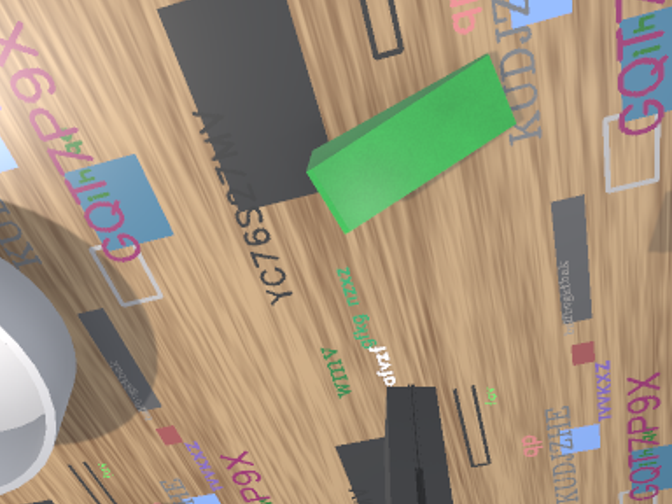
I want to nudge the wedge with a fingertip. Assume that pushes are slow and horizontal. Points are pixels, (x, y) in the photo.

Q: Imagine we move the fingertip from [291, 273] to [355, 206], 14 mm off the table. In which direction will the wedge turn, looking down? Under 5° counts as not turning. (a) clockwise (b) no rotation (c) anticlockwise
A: b
